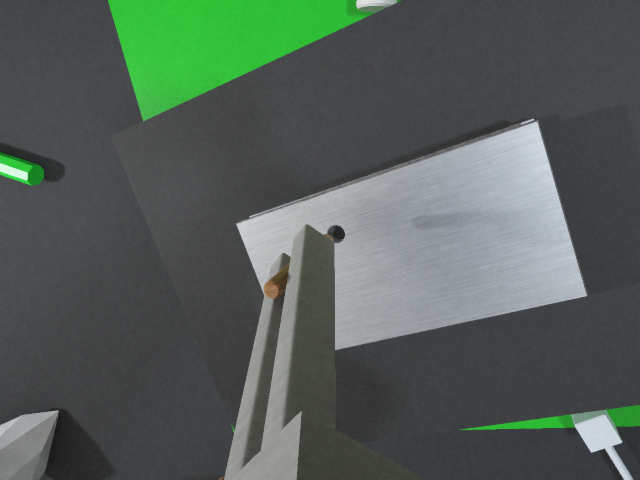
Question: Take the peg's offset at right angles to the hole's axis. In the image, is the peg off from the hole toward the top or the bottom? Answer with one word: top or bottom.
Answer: top
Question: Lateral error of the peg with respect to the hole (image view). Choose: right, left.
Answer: Right
